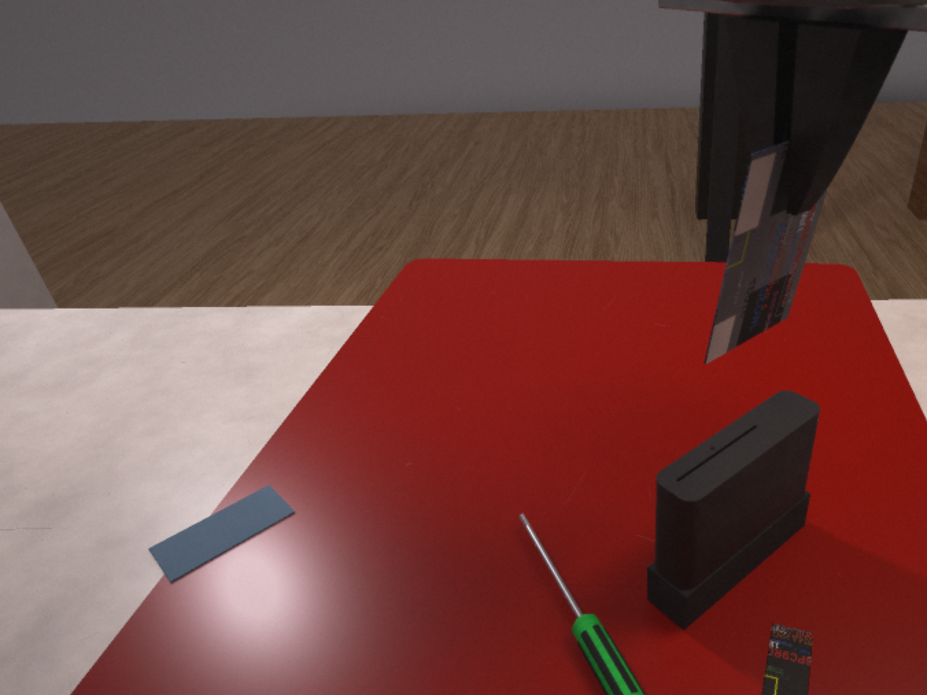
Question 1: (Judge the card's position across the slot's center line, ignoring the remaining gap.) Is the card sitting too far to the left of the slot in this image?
No
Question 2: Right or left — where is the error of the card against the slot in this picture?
Right
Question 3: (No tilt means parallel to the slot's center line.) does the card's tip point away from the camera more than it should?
yes
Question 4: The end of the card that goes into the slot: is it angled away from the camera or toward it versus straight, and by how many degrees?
Away from the camera, 5°
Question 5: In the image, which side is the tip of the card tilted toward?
Left
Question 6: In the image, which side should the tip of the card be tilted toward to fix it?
Right
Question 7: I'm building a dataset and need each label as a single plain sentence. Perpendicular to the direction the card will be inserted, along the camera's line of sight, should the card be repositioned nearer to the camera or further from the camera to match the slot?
It should be repositioned nearer to the camera.
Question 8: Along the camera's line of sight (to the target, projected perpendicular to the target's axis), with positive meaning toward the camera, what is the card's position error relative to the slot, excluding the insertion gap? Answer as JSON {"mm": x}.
{"mm": -11}
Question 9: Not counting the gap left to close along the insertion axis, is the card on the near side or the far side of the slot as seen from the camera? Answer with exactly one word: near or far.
far
